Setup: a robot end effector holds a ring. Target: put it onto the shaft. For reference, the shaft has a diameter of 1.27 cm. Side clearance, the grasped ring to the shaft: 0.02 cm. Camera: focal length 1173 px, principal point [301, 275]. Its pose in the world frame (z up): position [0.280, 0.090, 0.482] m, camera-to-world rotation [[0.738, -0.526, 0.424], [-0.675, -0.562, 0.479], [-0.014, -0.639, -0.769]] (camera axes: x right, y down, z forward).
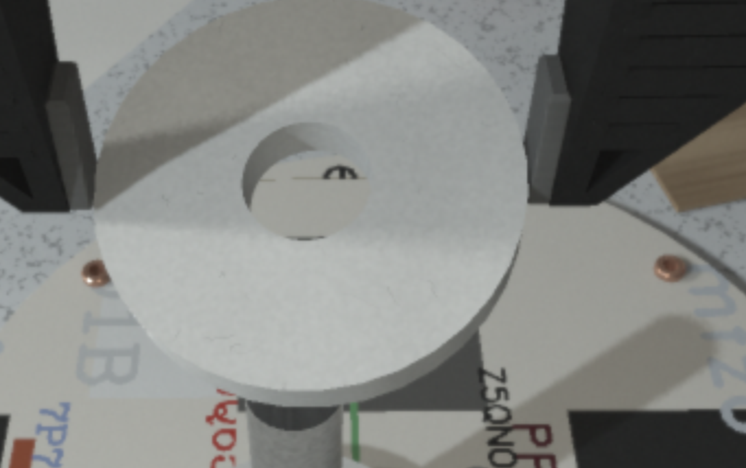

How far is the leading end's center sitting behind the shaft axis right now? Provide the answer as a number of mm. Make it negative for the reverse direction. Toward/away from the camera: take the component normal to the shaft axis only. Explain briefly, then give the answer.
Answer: Leading end at [312, 206], shaft at [293, 388]
Gap along the axis ≈ 33.8 mm
Pushed straight on, it lands at [314, 388]
Its miss has a component of 0.6 px toward the viewer
Scale that way ≈ 6.53 px/mm
Offset = 0.6 / 6.53 = 0.1 mm
Answer: -0.1

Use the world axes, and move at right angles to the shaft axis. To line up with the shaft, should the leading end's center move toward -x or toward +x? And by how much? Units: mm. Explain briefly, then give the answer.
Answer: Move to the right ≈ -2.6 mm, along [0.75, -0.66, 0.00]
Move away from the viewer ≈ 0.1 mm, along [0.66, 0.75, 0.00]
x: -2.6 × 0.75 + 0.1 × 0.66 = -1.9 mm
Answer: -x, 1.9 mm

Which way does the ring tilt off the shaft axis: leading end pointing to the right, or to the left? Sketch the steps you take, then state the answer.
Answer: Leading end at [312, 206]
10 mm back along its center line: [303, 163]
If it were straight, that would be at [311, 137]
The difference has a component of 9.1 px to the left
At about 10.23 px/mm, that's 9.1 / 10.23 = 0.9 mm
Its upper end leans asin(0.9 / 10) = 5° that way, so its leading end points to the right
Answer: right

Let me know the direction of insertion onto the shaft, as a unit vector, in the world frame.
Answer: [0.00, 0.00, -1.00]

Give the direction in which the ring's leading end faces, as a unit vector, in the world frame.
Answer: [0.27, 0.18, -0.95]

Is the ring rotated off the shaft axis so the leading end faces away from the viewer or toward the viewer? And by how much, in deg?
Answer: away, 18 degrees

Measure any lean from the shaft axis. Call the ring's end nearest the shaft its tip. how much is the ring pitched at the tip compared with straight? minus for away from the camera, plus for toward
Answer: -18°
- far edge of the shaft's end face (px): [293, 348]
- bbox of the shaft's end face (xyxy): [244, 348, 343, 430]
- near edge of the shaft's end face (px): [294, 430]
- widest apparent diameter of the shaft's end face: 99 px
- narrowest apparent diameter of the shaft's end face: 82 px
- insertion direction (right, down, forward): [0.01, 0.64, 0.77]
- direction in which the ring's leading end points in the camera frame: [0.10, 0.36, 0.93]
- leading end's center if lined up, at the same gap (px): [288, 206]
